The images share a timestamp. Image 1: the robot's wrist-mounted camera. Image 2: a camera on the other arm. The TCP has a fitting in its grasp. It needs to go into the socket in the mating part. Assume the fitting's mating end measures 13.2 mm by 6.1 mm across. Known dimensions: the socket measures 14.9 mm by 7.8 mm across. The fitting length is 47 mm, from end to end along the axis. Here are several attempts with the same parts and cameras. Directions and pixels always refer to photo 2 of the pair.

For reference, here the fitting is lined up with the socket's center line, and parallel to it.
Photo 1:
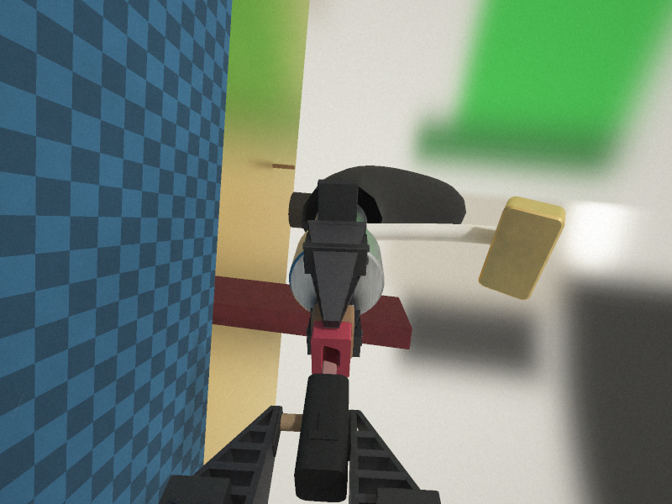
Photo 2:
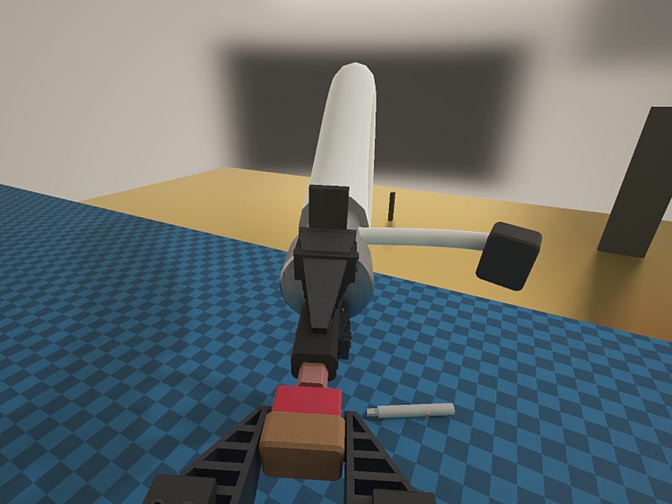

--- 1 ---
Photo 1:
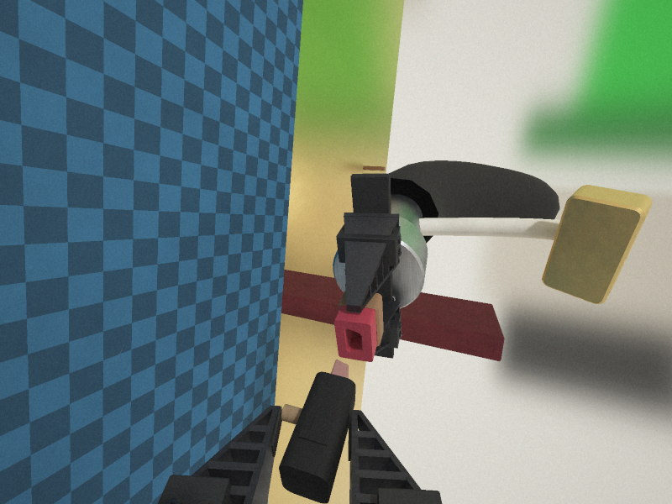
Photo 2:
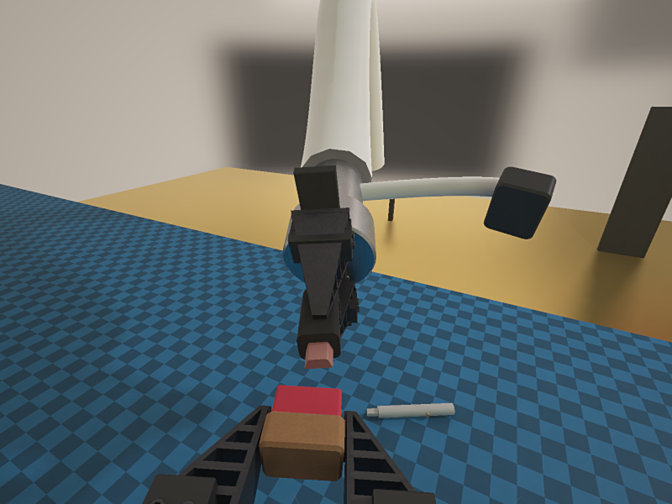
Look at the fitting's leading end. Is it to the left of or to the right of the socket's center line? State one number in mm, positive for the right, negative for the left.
+1.8
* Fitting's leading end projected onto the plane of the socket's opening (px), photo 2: (313, 402)

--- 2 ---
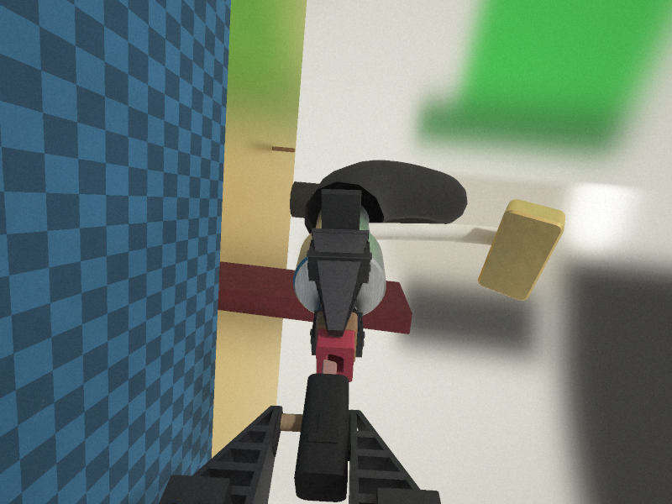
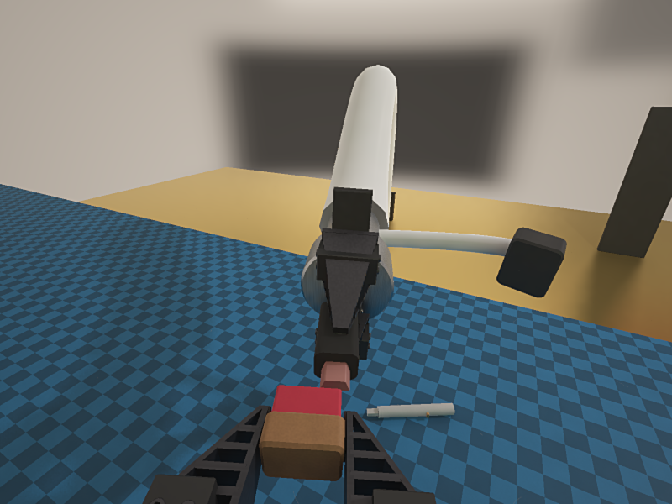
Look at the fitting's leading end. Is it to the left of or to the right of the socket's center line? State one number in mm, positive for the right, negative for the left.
+10.0
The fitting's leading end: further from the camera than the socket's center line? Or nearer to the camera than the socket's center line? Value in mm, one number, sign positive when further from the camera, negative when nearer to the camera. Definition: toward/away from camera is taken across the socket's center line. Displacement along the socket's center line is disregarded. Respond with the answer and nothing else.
+1.4
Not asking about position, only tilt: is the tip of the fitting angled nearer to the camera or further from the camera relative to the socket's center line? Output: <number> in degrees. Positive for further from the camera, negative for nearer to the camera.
0
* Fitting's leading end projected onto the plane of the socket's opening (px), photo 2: (333, 406)

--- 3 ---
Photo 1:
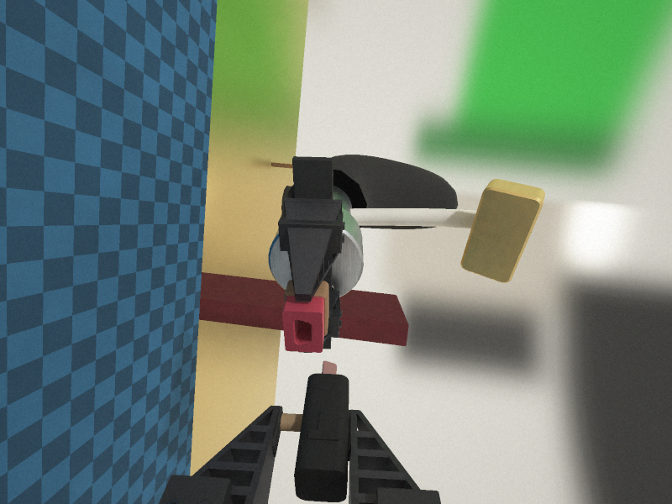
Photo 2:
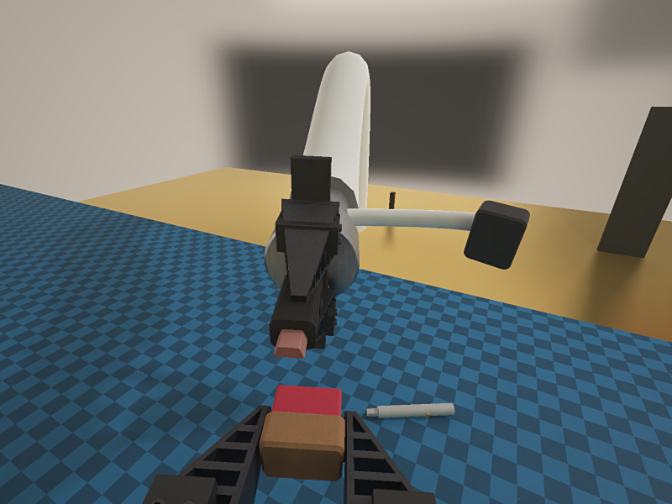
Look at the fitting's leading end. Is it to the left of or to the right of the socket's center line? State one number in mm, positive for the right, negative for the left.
-11.8
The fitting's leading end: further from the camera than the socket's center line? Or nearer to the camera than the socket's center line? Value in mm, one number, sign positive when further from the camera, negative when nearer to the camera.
-12.1
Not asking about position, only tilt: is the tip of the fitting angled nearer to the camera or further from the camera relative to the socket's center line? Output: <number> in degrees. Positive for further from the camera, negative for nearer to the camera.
0
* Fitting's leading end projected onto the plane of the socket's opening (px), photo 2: (283, 377)

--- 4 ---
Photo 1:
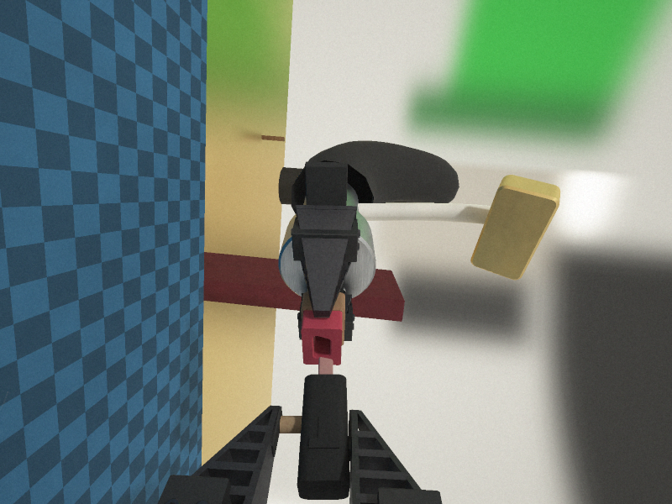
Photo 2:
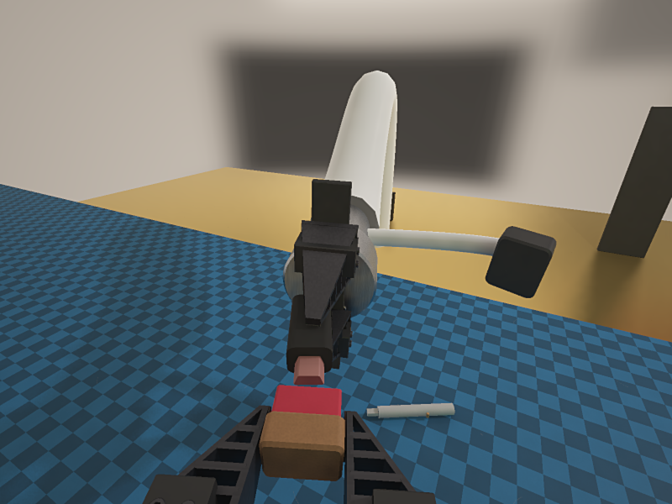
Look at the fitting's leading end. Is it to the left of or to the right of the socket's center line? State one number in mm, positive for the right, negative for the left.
-1.4
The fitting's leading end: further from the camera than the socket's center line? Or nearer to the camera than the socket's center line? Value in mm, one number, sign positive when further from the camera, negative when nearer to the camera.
-2.2
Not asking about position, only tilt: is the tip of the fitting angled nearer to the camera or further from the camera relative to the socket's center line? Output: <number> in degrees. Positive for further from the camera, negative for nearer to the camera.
+1
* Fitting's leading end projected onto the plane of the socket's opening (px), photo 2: (306, 398)
